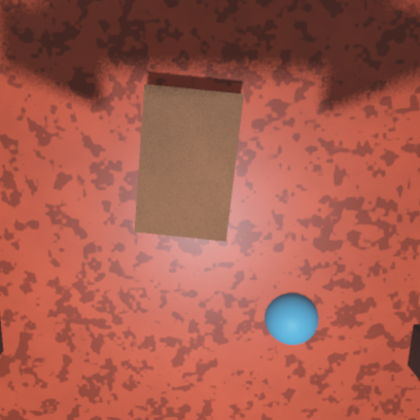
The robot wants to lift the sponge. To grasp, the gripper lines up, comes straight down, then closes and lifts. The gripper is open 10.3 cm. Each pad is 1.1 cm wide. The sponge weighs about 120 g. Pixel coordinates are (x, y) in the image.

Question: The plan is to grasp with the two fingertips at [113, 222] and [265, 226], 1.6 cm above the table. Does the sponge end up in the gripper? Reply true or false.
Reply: true
